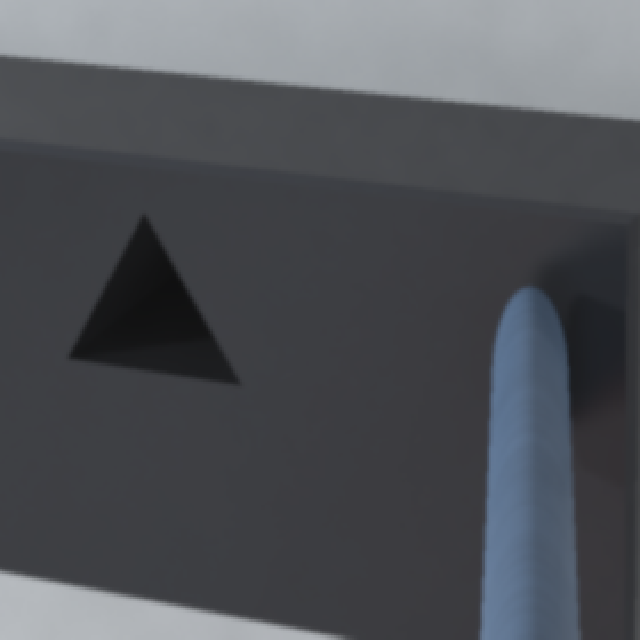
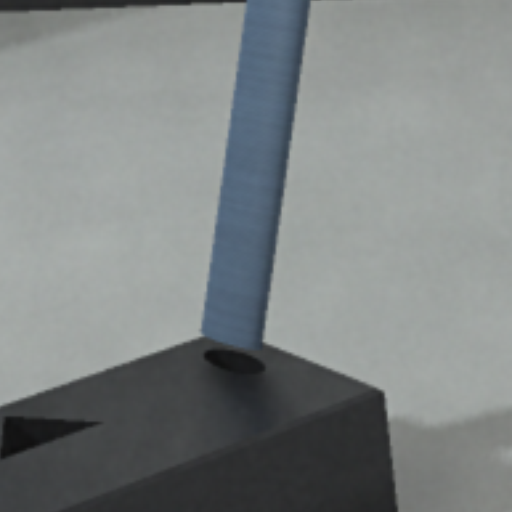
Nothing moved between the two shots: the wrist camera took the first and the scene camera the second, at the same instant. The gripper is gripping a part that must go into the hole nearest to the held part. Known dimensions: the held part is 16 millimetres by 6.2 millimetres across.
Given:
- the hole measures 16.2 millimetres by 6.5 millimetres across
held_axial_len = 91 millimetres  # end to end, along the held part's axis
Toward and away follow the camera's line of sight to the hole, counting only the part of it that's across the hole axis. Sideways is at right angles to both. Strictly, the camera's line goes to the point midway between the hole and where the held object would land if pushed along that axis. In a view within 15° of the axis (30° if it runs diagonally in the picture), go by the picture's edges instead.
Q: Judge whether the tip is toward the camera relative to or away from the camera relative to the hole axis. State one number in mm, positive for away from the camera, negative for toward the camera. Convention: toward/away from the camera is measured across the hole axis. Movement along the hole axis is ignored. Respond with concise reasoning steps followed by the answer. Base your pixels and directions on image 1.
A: Image 1: tip at (530, 377), hole at (534, 375)
Image 2: tip at (230, 340), hole at (234, 361)
Let g be the gap along the axis, d the offset away from image 1's camera, and s the offset to the right in image 1
s ≈ -0.2 mm
In image 1 it looks 0.3 mm out along the axis: 0.52 g + 0.85 d = 0.3
In image 2 it looks 3.5 mm out along the axis: 0.93 g - 0.36 d - 0.02 s = 3.5
Solving: g = 3.1 mm, d = -1.6 mm
=> -1.6
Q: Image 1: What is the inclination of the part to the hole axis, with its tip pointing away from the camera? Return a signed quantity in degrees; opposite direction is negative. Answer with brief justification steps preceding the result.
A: Tip at (530, 377)
30 mm back along its center line: (530, 559)
If it were straight, that would be at (392, 559)
The difference has a component of 71.6 px toward the camera
At about 11.92 px/mm, that's 71.6 / 11.92 = 6.0 mm
Its tail end leans asin(6.0 / 30) = 12° that way, so its tip points away from the camera
=> 12
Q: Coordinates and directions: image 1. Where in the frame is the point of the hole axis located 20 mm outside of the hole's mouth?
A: (450, 486)
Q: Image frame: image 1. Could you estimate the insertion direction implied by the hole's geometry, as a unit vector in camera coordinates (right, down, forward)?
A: [0.32, -0.24, 0.92]
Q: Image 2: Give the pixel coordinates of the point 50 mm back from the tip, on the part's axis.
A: (272, 44)
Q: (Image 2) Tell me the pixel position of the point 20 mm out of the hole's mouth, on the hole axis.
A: (219, 248)
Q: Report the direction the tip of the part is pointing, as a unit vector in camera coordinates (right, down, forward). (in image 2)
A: [-0.15, 0.99, 0.06]
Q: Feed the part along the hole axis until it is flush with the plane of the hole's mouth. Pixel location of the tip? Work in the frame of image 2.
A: (233, 358)
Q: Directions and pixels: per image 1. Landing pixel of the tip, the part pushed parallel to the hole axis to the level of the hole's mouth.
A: (542, 361)
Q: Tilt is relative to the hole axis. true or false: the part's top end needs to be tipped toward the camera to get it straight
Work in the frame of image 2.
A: true
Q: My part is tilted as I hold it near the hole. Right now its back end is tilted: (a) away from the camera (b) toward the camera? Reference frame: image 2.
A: a
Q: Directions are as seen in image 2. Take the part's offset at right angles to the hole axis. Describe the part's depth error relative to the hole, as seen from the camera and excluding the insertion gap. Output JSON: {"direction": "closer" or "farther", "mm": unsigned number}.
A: {"direction": "farther", "mm": 1.6}
